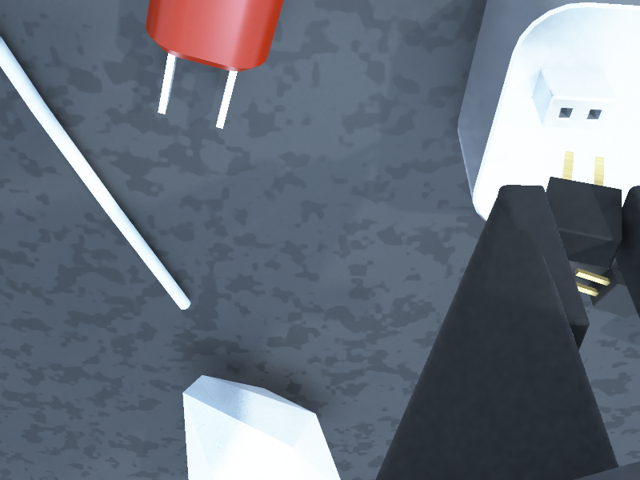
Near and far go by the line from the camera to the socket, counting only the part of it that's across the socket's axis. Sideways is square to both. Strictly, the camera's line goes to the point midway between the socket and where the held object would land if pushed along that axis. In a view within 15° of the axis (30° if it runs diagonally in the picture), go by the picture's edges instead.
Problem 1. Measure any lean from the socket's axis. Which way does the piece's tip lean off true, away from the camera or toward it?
Away

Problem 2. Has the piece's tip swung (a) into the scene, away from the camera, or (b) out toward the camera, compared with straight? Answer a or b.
a

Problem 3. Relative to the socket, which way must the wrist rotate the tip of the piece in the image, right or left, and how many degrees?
Left, 14 degrees

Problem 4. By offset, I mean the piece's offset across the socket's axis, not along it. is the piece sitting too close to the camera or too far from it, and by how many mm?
too far from the camera, 4.9 mm

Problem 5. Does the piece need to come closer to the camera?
Yes.

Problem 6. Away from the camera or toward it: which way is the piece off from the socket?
away

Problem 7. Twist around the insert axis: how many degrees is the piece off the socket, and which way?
4°, counterclockwise

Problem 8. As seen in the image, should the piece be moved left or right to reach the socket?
Right

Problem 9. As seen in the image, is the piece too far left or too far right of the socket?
Too far left
